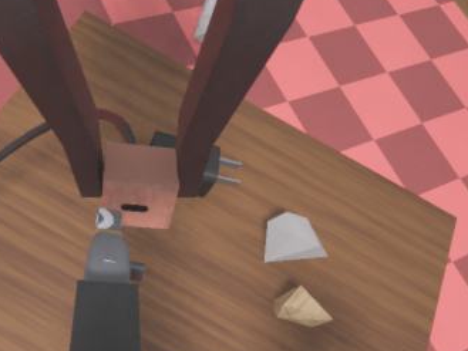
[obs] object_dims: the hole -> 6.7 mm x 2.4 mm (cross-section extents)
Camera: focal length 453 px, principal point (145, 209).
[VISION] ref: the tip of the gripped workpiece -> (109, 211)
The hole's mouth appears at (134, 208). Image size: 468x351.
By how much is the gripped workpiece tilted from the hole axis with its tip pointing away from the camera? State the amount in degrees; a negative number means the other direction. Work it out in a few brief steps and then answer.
Tip at (109, 211)
20 mm back along its center line: (106, 276)
If it were straight, that would be at (106, 280)
The difference has a component of 4.0 px closer to the camera
At about 2.92 px/mm, that's 4.0 / 2.92 = 1.4 mm
Its rear end leans asin(1.4 / 20) = 4° that way, so its tip points farther from the camera
Final answer: 4
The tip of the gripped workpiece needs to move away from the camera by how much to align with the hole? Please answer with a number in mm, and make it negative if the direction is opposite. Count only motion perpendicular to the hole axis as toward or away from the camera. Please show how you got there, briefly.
Tip at (109, 211), hole at (134, 208)
Gap along the axis ≈ 1.0 mm
Pushed straight in, it lands at (109, 209)
Its miss has a component of 1.4 px farther from the camera
Scale that way ≈ 2.97 px/mm
Offset = 1.4 / 2.97 = 0.5 mm
Final answer: -0.5
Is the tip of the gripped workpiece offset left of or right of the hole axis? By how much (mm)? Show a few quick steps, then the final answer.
Tip at (109, 211), hole at (134, 208)
Gap along the axis ≈ 1.0 mm
Pushed straight in, it lands at (109, 209)
Its miss has a component of 24.9 px left
Scale that way ≈ 4.19 px/mm
Offset = 24.9 / 4.19 = 5.9 mm
Final answer: 5.9 mm left
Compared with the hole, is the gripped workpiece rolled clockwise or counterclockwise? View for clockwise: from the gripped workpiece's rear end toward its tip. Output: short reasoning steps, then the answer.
Across its tip, its midline runs from (97, 209) to (121, 214)
Matched to the hole, that would run from (97, 210) to (121, 212)
So it's rolled about 7° clockwise
Final answer: Clockwise
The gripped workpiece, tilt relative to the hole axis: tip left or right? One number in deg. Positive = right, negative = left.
0
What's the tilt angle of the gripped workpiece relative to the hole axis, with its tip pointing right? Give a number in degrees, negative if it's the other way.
0
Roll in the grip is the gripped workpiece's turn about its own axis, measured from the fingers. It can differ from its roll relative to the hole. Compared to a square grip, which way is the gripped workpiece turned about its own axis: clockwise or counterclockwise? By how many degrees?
7 degrees clockwise
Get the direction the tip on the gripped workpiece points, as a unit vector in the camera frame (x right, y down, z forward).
[-0.03, -0.66, 0.75]
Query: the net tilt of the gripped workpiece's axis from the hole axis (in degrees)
4
